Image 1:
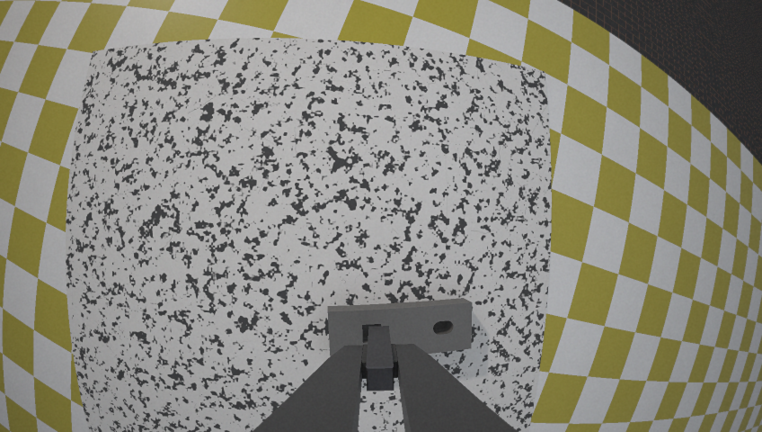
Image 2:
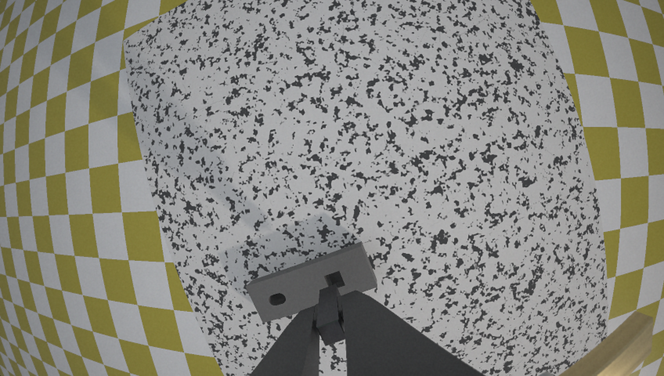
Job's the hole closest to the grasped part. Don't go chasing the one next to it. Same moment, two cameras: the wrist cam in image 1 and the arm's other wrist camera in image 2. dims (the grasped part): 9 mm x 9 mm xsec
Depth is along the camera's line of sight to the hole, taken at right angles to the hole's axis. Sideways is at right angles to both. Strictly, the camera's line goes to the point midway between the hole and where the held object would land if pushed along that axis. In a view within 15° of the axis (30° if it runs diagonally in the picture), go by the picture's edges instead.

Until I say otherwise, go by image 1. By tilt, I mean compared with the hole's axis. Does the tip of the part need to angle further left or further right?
Further left
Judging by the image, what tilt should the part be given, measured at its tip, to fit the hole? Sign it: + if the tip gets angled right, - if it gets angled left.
-7°
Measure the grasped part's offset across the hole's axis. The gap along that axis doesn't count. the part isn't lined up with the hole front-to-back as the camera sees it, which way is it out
forward, toward the camera
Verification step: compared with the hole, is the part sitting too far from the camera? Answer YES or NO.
NO
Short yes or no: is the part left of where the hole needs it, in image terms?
No
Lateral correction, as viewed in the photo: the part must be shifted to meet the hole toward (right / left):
Left
